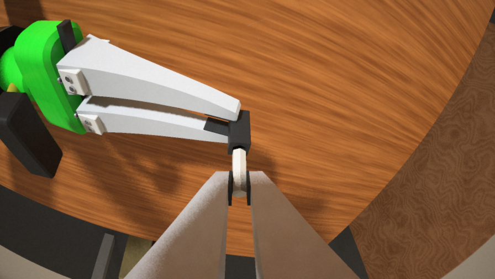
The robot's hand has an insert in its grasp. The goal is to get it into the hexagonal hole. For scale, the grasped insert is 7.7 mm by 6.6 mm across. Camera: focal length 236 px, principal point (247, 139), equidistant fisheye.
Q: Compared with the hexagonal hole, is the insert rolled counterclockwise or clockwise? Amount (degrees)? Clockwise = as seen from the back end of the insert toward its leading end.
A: Unclear from this view: somewhere between 23 degrees clockwise and 7 degrees counterclockwise. A closer look or another angle would help.

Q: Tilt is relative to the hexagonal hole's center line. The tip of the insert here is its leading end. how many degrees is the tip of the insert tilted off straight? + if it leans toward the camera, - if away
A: -7°

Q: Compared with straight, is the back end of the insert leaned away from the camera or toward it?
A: Toward the camera

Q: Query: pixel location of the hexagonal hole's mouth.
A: (238, 149)

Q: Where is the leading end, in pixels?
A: (239, 152)

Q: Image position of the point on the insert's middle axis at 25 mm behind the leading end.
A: (239, 193)

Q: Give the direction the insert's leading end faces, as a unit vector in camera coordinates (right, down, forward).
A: [-0.03, -0.74, 0.67]

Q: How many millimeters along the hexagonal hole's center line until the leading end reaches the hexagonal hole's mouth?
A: 2.2 mm

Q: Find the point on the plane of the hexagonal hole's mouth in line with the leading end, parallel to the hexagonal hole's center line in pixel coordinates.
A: (238, 149)

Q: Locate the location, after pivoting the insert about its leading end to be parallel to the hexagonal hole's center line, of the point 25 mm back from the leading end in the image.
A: (239, 196)

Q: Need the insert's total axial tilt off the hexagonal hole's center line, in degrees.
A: 7 degrees
